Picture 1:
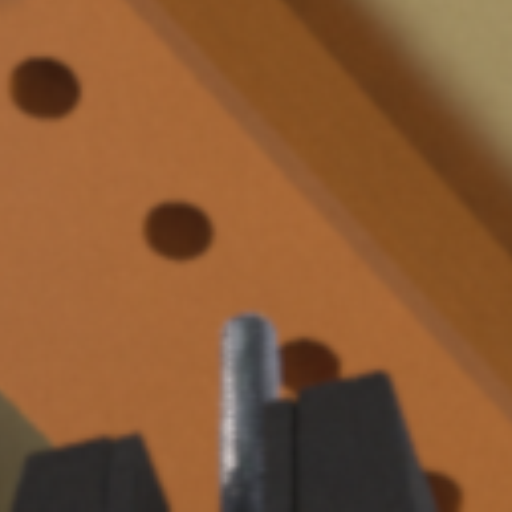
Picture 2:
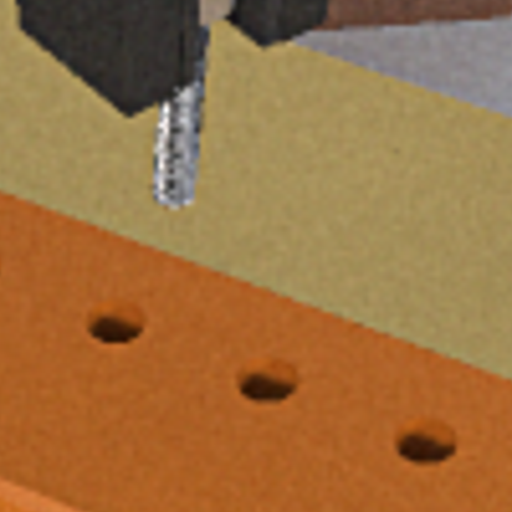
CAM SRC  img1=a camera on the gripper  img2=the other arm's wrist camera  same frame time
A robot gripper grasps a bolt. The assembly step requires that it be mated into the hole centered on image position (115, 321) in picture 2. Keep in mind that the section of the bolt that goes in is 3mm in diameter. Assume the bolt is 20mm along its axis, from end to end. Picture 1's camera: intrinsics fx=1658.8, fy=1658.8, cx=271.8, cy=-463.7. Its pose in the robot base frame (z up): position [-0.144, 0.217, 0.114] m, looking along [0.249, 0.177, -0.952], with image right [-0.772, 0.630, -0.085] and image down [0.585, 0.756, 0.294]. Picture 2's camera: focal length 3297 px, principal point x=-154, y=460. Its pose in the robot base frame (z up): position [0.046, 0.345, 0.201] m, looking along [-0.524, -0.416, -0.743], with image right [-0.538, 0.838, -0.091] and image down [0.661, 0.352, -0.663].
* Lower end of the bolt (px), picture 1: x=248, y=334

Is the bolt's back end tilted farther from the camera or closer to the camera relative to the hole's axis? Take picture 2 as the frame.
Farther

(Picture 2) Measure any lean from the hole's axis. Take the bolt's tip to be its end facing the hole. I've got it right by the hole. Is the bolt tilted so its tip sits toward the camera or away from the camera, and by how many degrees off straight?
Tip toward the camera, 4.0°
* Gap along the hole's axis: 9.1 mm
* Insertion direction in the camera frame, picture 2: [0.09, 0.66, 0.74]
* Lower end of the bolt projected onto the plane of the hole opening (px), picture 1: x=264, y=216
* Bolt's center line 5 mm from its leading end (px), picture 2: x=178, y=138

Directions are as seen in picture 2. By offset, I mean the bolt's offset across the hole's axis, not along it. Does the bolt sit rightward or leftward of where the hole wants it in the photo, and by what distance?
Rightward, 4.3 mm

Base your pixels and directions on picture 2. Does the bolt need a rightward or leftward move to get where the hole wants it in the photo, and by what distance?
Leftward, 4.3 mm
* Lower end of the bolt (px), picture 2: x=173, y=195

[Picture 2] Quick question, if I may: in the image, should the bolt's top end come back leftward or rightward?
It should come back 5.1° leftward.
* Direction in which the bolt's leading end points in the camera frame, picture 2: [0.00, 0.71, 0.70]

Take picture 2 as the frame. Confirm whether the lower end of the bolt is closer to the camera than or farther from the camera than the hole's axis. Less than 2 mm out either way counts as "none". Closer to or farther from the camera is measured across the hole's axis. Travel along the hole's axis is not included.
Farther
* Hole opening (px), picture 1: x=178, y=231
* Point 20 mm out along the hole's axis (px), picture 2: x=106, y=110
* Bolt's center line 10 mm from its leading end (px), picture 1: x=250, y=488
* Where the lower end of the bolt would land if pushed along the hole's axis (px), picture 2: x=175, y=288

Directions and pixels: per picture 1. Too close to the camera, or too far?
Too close.

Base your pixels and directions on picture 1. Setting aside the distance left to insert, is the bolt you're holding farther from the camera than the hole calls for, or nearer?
Nearer
